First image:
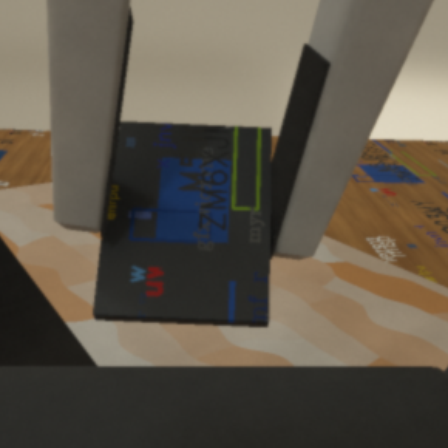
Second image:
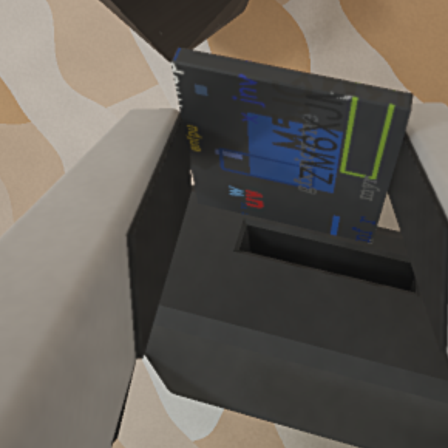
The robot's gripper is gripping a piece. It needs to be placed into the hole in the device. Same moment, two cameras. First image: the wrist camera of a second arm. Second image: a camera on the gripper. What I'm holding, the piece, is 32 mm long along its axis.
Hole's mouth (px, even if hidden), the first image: [226, 392]
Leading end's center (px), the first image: [181, 322]
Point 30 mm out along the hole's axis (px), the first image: [225, 195]
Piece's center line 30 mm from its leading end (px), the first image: [192, 138]
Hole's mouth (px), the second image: [328, 255]
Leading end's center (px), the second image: [285, 216]
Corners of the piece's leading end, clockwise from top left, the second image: [202, 190], [374, 229], [371, 244], [197, 204]
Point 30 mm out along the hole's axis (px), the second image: [335, 149]
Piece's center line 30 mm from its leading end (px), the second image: [289, 88]
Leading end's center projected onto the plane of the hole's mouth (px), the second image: [286, 246]
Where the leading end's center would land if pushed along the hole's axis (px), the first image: [179, 392]
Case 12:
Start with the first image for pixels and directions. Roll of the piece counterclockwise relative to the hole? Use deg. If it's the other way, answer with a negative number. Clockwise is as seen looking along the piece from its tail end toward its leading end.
1
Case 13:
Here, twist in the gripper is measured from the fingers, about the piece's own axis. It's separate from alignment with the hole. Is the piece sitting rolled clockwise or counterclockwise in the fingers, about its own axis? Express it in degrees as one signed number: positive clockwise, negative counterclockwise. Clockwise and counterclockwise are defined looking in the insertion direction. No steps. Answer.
14
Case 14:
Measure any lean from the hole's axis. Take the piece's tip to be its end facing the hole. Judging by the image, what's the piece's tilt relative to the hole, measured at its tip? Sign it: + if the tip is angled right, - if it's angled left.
-2°
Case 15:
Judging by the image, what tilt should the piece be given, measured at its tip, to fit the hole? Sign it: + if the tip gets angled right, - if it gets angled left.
2°
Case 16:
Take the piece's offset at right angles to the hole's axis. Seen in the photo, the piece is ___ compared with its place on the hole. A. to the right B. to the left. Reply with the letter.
B
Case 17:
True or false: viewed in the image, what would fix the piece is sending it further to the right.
True
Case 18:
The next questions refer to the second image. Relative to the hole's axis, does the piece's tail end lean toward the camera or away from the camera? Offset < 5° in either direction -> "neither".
neither
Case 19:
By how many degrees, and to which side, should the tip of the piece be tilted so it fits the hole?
2° to the right
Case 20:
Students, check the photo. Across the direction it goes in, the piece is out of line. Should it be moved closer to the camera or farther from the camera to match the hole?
Closer
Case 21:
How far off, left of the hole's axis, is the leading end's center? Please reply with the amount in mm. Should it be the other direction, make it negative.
6.1
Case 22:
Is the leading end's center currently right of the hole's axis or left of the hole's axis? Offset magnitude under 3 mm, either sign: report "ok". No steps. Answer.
Left
